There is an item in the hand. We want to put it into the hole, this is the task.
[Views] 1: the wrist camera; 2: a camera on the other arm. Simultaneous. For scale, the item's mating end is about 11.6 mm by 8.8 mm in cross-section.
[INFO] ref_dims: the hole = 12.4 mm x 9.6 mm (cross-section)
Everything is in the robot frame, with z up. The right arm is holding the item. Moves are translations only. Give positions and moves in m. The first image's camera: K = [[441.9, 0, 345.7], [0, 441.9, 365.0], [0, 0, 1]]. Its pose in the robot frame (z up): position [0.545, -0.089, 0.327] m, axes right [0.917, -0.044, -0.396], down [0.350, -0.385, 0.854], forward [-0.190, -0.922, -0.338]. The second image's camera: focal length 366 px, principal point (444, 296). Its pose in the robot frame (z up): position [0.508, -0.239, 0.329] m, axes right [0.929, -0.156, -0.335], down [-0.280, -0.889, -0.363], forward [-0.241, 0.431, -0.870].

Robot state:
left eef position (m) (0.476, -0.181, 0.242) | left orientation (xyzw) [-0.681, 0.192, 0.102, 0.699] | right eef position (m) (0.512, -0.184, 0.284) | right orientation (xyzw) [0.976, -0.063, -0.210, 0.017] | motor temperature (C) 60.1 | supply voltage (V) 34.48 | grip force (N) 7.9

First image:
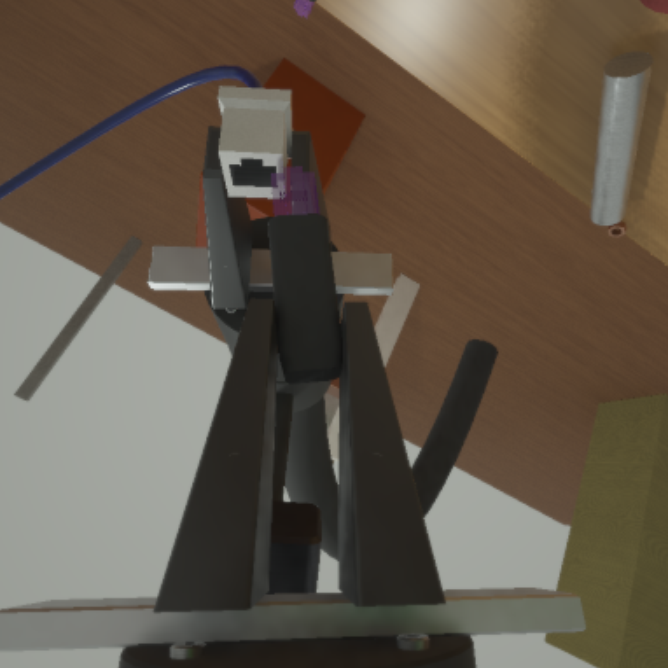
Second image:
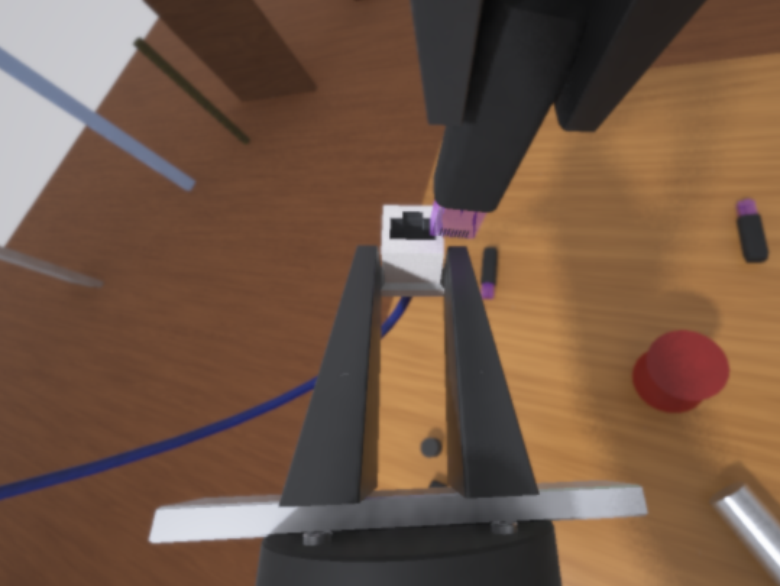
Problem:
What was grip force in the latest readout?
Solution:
7.9 N
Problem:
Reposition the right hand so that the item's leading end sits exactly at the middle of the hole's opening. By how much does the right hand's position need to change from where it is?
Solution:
(-0.010, 0.001, 0.003)
